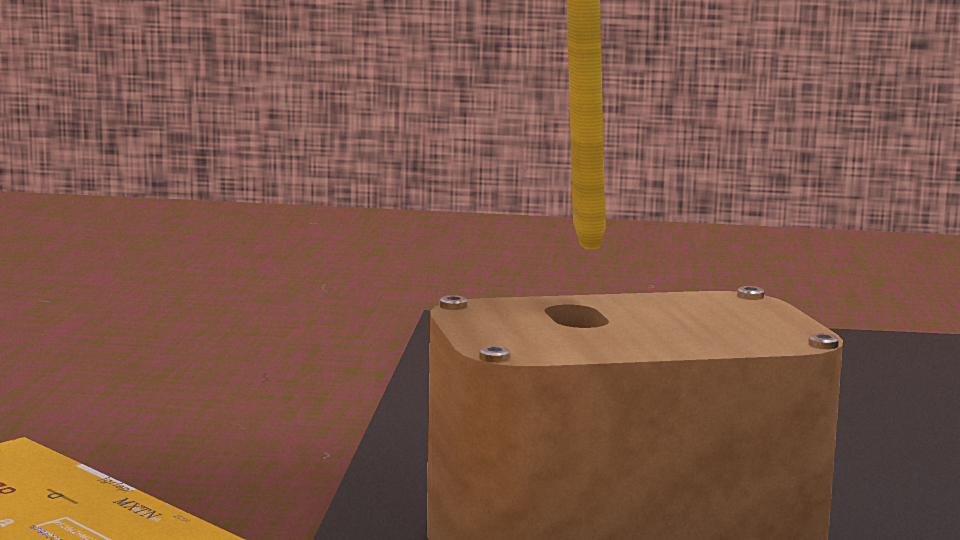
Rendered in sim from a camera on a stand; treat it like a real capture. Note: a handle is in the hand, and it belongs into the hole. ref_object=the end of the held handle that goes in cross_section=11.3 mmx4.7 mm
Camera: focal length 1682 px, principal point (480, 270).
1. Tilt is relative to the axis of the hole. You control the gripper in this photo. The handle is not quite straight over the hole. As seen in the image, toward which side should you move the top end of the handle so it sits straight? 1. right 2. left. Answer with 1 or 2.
1

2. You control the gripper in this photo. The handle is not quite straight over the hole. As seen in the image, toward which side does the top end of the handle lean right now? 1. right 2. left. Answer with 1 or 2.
2

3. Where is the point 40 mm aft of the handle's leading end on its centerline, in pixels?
(583, 31)

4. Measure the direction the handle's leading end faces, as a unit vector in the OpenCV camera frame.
[0.04, 0.97, 0.23]

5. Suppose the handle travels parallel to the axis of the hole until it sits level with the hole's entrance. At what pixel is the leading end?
(587, 306)

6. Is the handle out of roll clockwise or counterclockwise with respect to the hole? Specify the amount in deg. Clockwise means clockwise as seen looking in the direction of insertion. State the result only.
clockwise, 3.8 degrees

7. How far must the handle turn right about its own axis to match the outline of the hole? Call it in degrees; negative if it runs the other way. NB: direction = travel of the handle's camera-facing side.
3.8

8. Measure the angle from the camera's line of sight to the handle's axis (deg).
77.6 degrees

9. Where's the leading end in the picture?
(589, 245)

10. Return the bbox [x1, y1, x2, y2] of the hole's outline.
[544, 304, 608, 327]

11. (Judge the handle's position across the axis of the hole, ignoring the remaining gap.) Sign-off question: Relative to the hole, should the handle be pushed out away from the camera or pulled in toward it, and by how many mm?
In toward the camera, 7 mm

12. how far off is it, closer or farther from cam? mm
farther, 7 mm

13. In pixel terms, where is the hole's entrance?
(576, 315)
